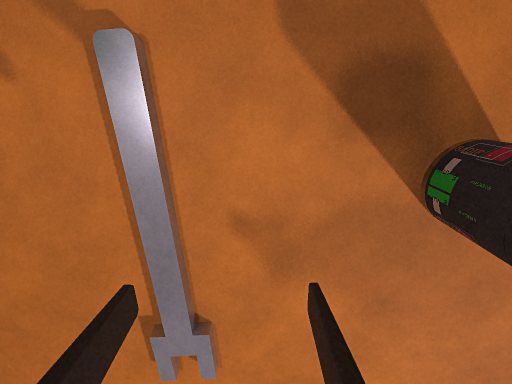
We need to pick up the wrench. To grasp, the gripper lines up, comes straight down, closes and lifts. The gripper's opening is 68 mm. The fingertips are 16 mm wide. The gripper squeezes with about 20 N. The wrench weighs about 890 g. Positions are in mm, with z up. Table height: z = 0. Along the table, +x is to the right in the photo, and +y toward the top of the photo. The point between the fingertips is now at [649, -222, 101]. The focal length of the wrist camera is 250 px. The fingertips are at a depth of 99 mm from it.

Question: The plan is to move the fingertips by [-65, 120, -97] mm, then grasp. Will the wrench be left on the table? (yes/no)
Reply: yes
